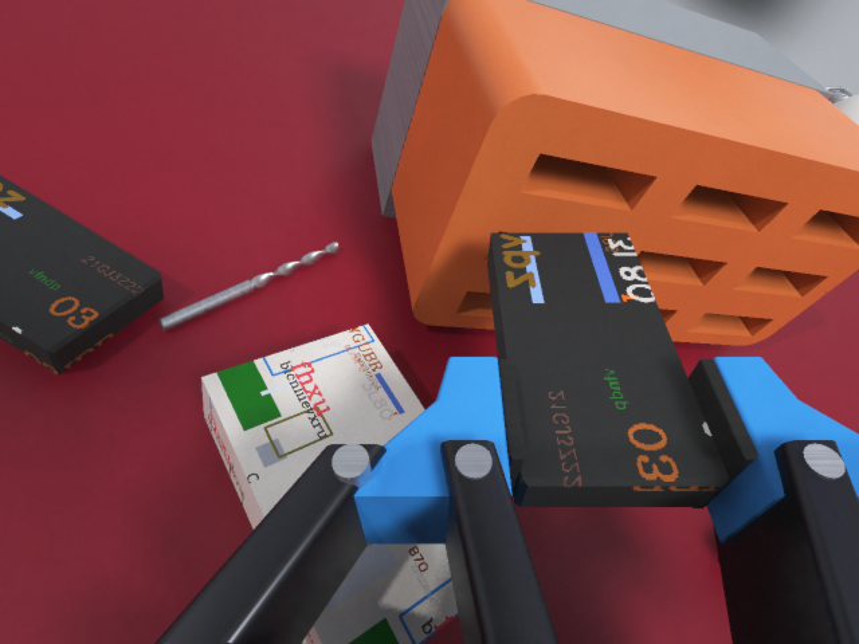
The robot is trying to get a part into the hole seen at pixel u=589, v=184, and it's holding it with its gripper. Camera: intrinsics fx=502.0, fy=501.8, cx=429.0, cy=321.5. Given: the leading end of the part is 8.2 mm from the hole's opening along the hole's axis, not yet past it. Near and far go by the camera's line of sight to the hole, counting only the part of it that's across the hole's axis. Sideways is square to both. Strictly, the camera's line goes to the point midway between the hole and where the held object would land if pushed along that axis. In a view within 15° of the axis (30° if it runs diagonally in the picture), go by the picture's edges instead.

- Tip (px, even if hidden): (554, 246)
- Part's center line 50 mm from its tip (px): (610, 466)
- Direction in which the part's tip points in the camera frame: [0.00, -0.75, 0.66]
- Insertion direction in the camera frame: [-0.16, -0.78, 0.60]
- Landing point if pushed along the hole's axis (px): (543, 221)
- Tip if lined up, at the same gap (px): (603, 209)
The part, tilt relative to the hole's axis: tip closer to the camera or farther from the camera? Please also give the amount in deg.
Farther, 8°
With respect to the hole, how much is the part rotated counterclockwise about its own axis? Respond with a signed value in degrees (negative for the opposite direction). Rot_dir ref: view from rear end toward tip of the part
17
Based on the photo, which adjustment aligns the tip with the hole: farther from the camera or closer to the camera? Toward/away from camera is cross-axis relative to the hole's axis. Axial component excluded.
Closer
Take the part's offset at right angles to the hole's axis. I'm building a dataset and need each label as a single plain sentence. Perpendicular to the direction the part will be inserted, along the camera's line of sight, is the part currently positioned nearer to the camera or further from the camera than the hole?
It is positioned further from the camera.
